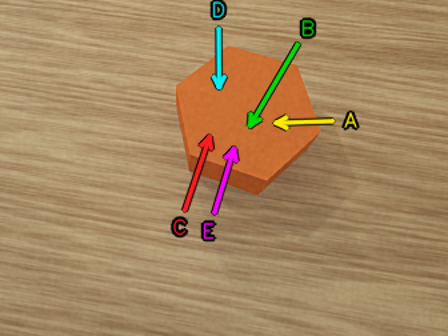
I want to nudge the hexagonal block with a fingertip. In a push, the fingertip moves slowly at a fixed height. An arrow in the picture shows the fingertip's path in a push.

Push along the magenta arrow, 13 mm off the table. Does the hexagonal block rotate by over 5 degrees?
No

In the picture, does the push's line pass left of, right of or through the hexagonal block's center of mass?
Through it

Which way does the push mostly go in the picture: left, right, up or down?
up
